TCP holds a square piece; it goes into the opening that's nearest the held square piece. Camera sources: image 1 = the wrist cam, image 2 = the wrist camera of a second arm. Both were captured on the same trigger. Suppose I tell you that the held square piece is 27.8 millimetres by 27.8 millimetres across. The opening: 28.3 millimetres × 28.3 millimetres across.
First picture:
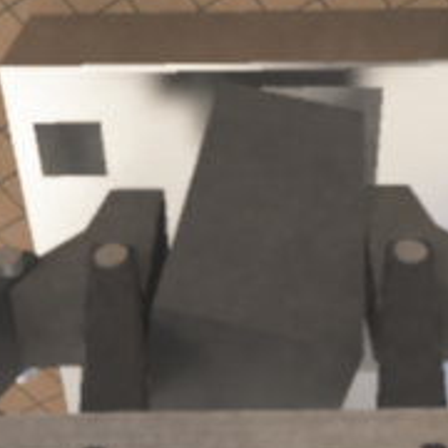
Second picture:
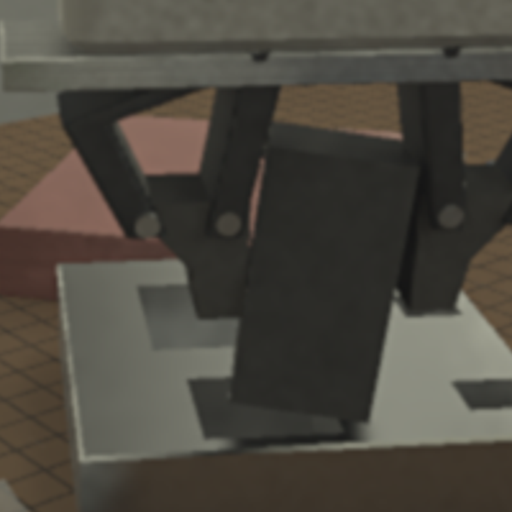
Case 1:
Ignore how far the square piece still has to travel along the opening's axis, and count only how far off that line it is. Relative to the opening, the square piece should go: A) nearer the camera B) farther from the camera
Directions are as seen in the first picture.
B
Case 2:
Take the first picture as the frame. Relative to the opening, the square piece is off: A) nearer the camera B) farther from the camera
A
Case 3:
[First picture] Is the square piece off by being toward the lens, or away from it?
Toward the lens, 3.0 mm.
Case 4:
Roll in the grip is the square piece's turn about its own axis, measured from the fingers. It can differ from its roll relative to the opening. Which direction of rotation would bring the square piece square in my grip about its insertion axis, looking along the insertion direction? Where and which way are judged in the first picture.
Counterclockwise
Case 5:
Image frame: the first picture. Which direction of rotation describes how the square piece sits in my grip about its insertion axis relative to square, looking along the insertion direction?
Clockwise
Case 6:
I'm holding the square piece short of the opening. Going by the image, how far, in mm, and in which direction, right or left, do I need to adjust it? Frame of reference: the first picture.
6.7 mm, right
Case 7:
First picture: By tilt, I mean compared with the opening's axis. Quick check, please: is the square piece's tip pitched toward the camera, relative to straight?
Yes
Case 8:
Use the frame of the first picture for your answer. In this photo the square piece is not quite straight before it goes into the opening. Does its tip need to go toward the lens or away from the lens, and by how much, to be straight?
Away from the lens, 3°
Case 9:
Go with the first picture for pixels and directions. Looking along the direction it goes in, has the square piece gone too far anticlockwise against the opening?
No
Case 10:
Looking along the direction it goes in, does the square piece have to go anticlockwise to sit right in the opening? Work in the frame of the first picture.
Yes
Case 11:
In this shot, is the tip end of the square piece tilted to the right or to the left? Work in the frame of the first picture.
It's tilted to the right.
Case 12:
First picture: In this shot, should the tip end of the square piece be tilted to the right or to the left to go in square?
It should be tilted to the left.
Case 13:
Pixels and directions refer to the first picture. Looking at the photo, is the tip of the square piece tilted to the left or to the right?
To the right.
